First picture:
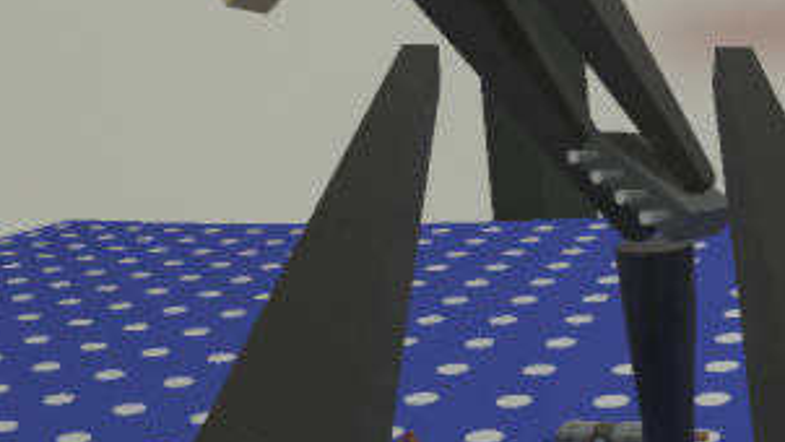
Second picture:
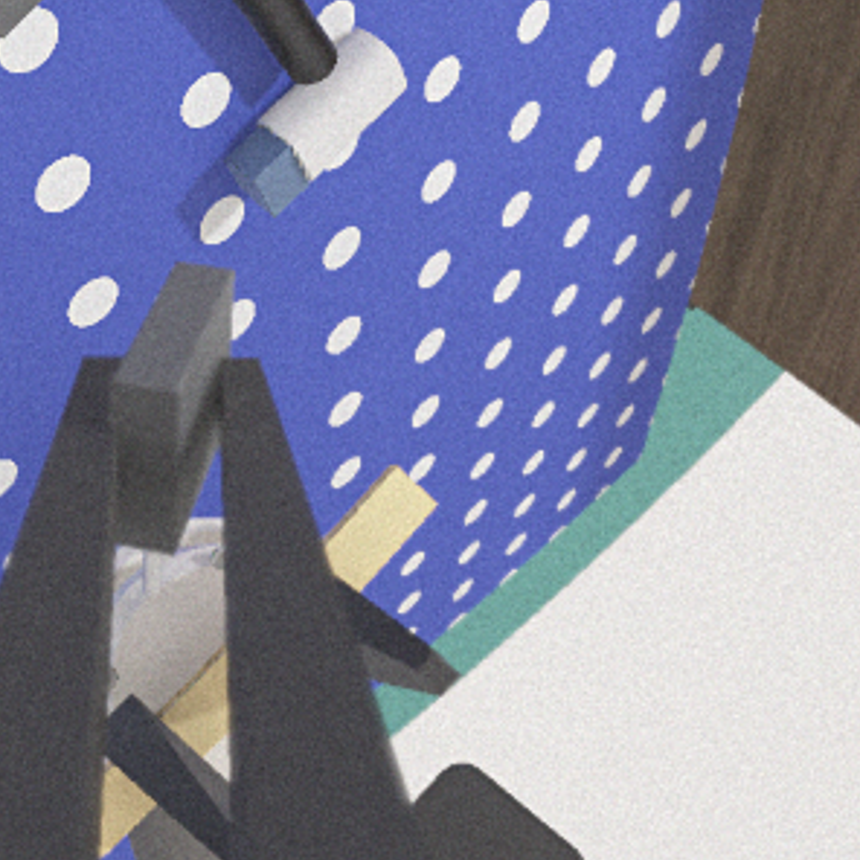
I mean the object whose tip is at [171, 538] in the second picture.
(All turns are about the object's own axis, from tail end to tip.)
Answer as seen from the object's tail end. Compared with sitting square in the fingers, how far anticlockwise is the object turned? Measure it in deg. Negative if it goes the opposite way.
-15

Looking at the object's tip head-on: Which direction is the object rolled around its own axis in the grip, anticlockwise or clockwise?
Anticlockwise

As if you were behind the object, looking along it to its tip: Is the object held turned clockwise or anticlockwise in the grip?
Clockwise
